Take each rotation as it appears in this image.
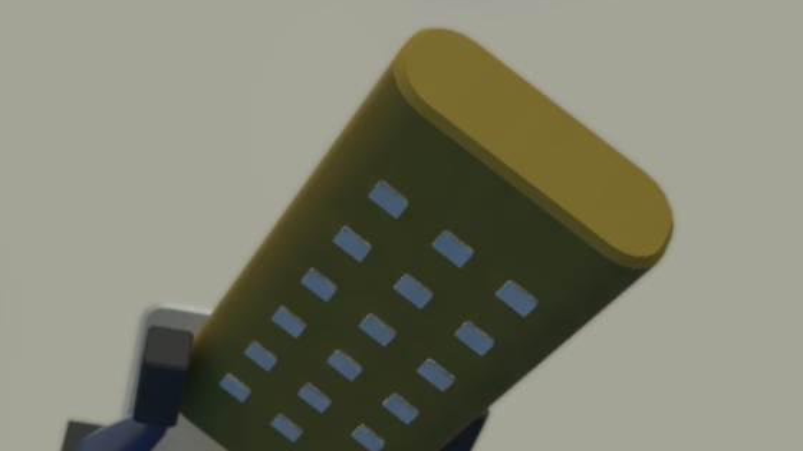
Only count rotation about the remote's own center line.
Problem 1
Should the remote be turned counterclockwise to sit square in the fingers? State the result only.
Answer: Yes
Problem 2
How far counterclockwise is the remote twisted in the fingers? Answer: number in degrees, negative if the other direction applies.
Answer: -25
